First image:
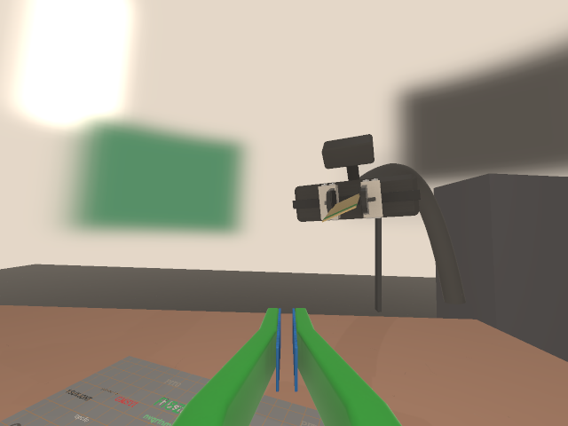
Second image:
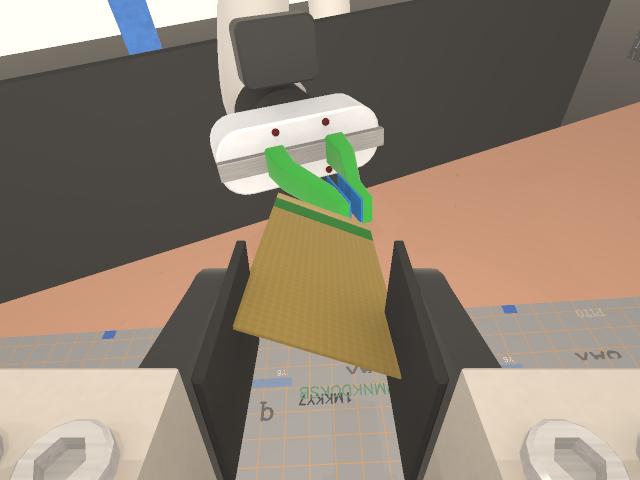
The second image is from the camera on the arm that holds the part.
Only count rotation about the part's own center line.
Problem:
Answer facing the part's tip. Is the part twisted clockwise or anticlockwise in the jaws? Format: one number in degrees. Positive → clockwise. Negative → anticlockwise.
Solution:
-21
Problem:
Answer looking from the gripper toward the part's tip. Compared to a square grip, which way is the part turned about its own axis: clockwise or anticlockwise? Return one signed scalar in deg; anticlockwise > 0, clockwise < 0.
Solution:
-21
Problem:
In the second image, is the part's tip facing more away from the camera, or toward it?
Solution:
Away
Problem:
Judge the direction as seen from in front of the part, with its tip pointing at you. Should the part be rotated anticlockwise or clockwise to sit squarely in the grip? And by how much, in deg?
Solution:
Clockwise, 21°
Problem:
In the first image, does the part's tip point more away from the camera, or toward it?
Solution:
Toward
